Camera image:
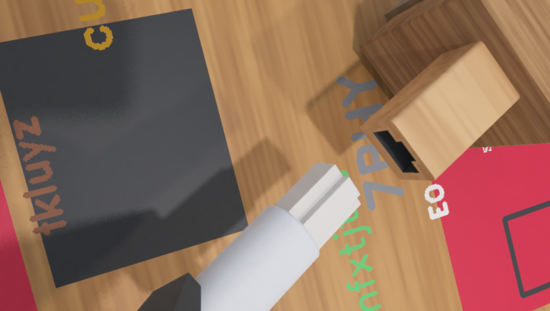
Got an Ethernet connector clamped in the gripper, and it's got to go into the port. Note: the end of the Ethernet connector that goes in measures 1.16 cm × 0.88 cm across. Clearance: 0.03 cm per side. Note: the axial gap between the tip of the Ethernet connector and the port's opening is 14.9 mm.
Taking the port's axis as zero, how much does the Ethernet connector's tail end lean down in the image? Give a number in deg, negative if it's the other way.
4

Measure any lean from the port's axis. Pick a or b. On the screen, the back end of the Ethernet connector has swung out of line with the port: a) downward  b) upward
a

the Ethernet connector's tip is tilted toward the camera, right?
no

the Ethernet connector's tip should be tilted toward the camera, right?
yes

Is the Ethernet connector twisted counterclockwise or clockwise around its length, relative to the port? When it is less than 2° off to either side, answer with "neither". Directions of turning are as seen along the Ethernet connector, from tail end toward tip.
Clockwise

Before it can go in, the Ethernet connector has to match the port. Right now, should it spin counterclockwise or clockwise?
counterclockwise
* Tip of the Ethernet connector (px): (339, 182)
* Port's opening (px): (395, 152)
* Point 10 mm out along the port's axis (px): (365, 180)
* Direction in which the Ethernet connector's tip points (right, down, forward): [0.68, -0.65, 0.35]
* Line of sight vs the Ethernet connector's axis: 67°
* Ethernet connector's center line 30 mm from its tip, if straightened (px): (237, 275)
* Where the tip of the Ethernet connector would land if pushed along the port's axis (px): (385, 140)
